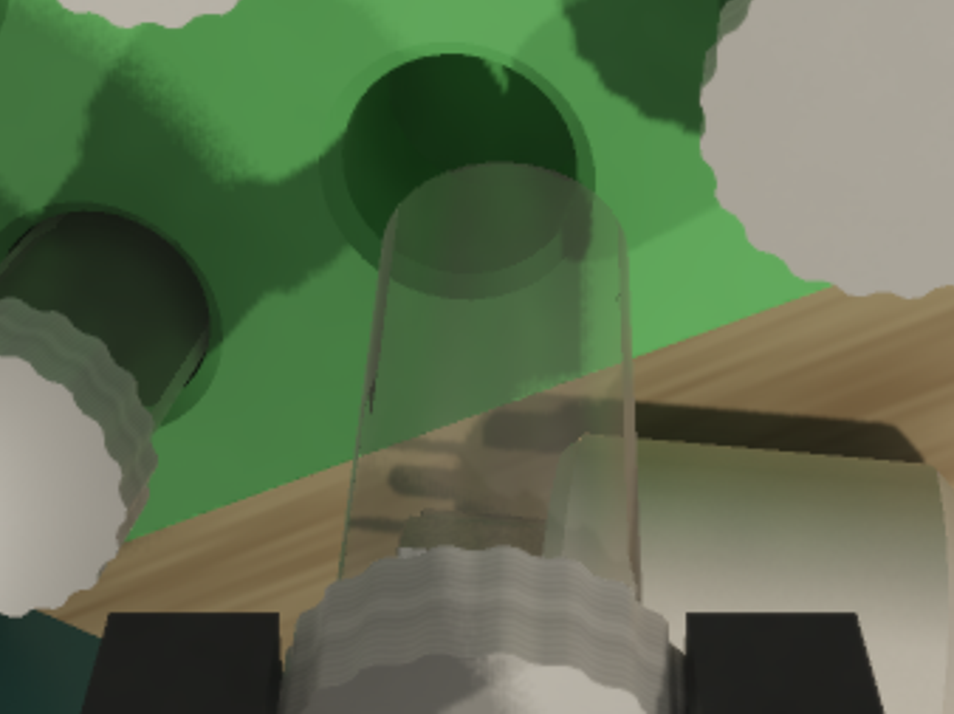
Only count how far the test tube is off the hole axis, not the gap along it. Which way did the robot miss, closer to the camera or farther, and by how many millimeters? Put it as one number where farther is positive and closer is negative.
+1.1 mm
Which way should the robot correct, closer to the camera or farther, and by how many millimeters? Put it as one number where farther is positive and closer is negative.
-1.1 mm
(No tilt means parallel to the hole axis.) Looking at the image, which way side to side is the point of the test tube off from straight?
Left
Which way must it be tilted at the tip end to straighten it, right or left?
right
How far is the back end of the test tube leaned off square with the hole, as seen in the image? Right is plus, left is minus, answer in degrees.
11°
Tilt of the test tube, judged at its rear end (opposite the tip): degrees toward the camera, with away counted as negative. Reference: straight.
-13°
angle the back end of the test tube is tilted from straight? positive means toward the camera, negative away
-13°
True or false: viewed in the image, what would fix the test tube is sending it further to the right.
False
